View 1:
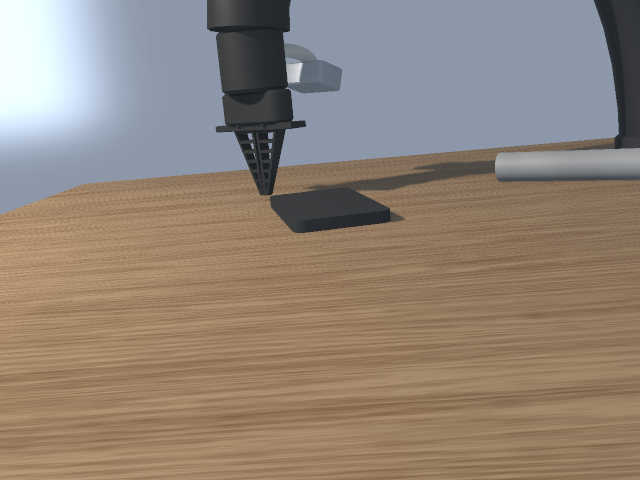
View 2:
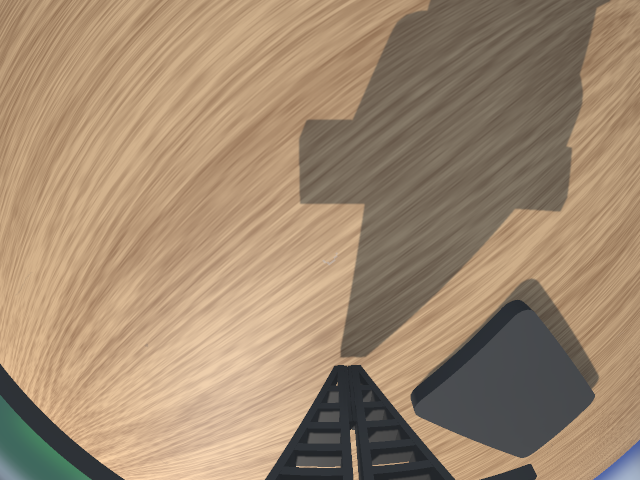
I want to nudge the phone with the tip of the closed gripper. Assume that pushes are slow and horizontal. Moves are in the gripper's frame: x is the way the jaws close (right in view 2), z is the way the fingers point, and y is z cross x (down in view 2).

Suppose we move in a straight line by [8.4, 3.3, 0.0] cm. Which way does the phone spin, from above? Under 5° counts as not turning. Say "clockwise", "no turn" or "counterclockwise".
no turn

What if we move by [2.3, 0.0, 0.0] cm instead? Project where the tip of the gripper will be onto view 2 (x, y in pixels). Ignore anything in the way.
[399, 367]
